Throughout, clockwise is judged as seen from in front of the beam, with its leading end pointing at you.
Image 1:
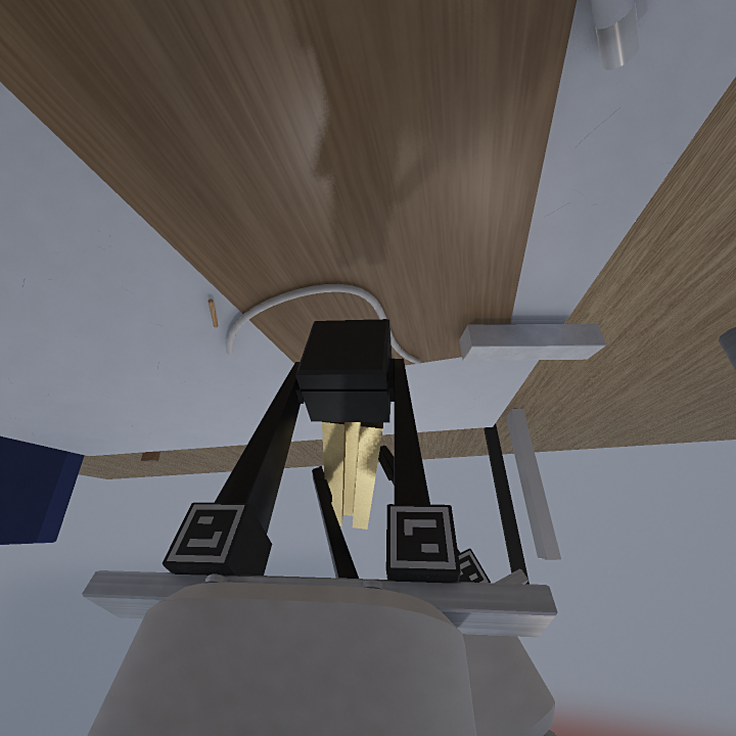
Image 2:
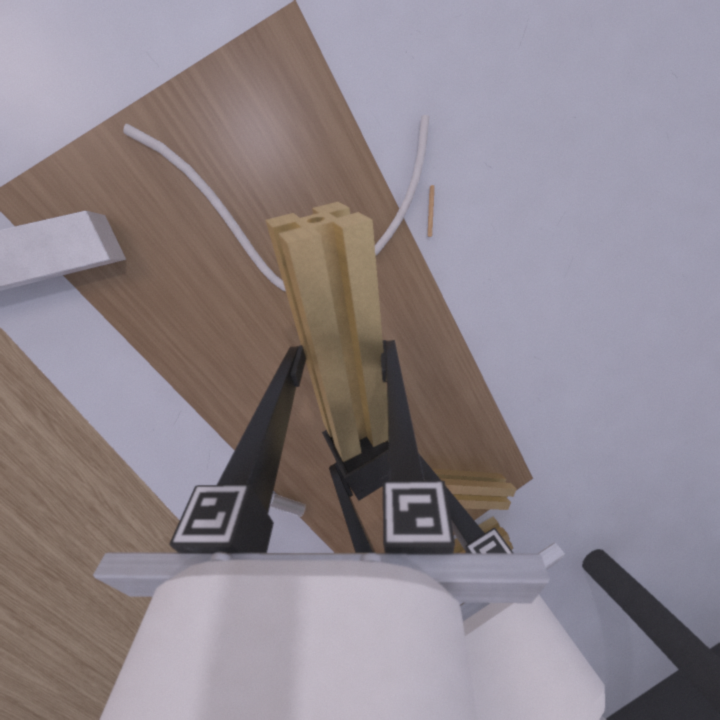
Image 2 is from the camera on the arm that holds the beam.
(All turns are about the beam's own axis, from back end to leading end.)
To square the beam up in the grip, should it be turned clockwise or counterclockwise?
counterclockwise
